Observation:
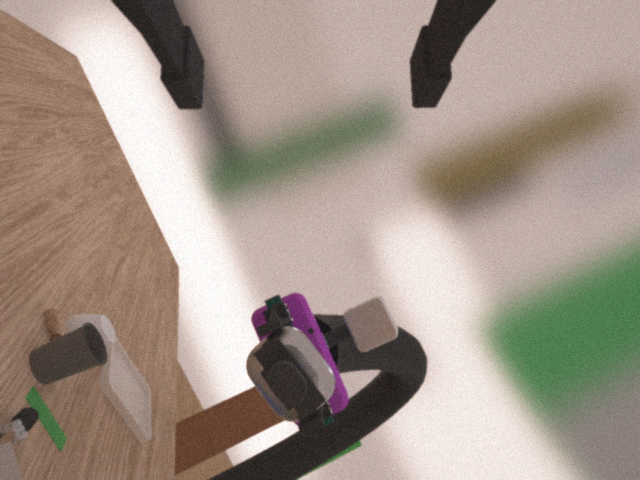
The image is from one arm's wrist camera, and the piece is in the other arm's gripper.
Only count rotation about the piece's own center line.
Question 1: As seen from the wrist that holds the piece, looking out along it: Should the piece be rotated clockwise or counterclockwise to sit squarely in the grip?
Counterclockwise
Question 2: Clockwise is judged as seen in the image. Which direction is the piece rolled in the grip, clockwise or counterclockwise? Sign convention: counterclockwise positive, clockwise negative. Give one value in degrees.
14
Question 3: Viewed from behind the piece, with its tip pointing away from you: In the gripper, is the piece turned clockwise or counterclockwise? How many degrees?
Clockwise, 14°
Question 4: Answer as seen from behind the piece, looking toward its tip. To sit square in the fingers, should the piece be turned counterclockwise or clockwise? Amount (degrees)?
Counterclockwise, 14°
